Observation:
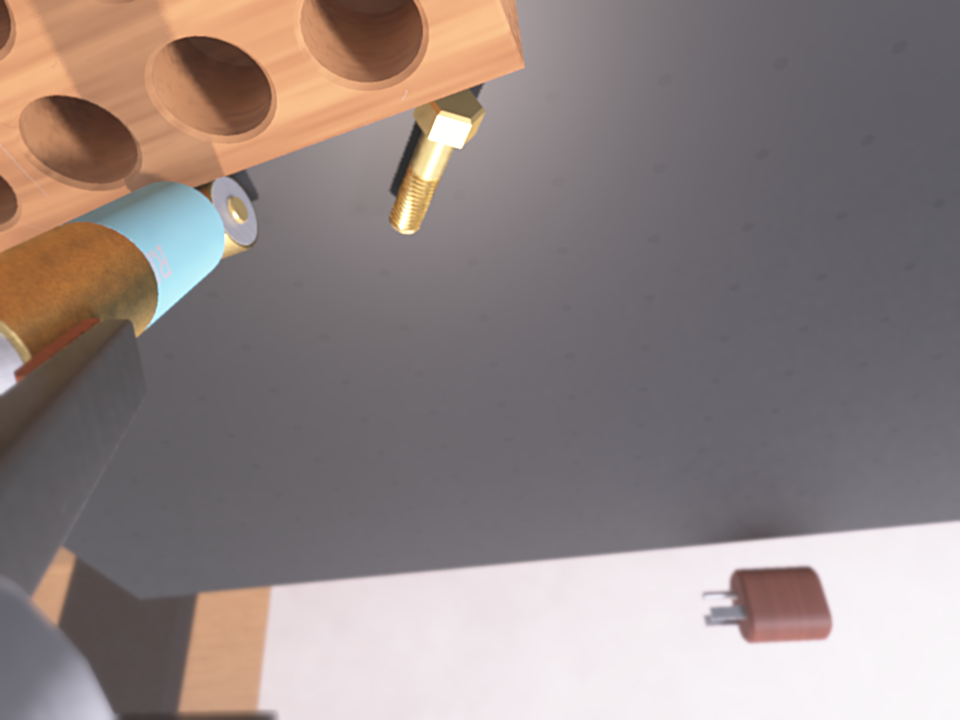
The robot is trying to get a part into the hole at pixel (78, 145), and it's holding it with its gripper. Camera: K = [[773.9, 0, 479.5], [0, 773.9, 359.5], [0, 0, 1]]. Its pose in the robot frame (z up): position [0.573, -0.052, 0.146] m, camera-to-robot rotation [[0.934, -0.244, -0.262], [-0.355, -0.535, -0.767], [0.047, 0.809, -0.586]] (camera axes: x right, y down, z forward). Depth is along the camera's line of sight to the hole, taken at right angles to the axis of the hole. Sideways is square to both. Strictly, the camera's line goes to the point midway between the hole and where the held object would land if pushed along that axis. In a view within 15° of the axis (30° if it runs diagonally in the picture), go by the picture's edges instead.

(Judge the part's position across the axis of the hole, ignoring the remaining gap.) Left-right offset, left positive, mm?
-18.7 mm
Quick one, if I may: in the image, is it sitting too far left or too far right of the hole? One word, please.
right
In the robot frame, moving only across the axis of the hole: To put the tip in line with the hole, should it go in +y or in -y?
+y
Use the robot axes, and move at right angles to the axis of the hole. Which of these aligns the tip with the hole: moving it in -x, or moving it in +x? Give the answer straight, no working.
-x
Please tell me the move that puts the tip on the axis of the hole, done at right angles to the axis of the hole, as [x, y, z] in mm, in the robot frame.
[-8.1, 17.4, 0.0]
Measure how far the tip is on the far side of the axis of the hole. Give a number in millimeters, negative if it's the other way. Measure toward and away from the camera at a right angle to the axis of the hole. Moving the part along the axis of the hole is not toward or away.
4.2
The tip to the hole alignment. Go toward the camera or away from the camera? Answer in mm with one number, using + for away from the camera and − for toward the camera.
-4.2
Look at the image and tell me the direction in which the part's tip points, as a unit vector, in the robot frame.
[-0.15, -0.50, -0.85]
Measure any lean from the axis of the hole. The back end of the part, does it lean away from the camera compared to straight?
No
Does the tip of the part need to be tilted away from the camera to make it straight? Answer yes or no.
no
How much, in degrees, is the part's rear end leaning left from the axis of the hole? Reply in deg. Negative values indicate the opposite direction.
18
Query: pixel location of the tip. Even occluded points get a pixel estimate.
[174, 231]
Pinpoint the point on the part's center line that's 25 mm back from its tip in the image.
[115, 270]
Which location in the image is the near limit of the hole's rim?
[88, 105]
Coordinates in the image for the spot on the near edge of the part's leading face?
[198, 190]
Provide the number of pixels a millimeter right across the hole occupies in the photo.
6.7
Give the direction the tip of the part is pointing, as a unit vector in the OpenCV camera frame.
[0.00, -0.39, 0.92]
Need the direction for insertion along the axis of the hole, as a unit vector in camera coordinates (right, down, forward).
[-0.05, -0.81, 0.59]
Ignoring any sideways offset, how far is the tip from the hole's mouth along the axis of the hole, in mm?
8.0 mm
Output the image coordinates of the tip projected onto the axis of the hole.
[65, 176]
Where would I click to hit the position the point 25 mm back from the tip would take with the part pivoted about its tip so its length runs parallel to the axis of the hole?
[146, 341]
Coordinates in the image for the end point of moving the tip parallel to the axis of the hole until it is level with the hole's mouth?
[182, 201]
